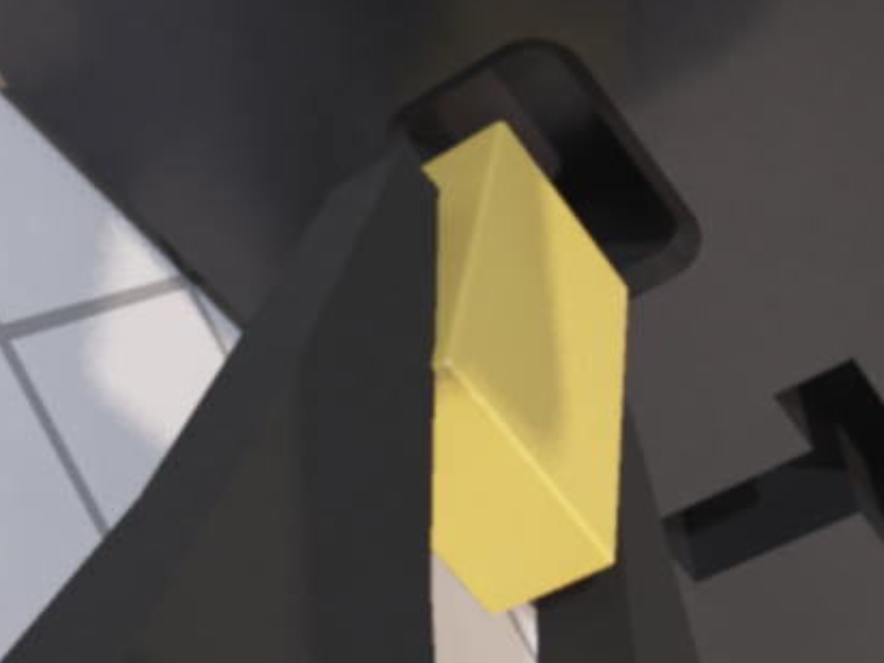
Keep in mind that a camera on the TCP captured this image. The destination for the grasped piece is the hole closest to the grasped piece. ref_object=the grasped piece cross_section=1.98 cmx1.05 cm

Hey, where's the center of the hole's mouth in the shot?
[545, 194]
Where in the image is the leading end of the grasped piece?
[517, 234]
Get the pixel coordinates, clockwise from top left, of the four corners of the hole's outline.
[391, 138], [543, 46], [691, 248], [548, 323]
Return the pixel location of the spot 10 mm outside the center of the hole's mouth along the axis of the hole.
[549, 261]
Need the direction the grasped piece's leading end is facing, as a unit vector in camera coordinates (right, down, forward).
[0.10, -0.53, 0.84]
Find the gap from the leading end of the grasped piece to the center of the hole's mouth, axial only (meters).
0.0036 m
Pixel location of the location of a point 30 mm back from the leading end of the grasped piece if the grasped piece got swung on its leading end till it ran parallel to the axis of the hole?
[524, 478]
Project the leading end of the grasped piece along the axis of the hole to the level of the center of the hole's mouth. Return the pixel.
[516, 211]
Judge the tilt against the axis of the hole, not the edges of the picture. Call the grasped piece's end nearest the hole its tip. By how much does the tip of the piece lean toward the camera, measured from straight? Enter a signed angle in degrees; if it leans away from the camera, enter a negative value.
-6°
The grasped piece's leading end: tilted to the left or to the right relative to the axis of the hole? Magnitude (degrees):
right, 6°
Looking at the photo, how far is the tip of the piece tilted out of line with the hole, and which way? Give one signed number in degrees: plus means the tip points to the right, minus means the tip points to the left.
6°
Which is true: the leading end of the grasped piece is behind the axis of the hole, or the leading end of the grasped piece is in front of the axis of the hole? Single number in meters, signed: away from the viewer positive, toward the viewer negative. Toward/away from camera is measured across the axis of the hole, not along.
0.0017
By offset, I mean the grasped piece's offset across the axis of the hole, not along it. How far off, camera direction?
1.7 mm too far from the camera.
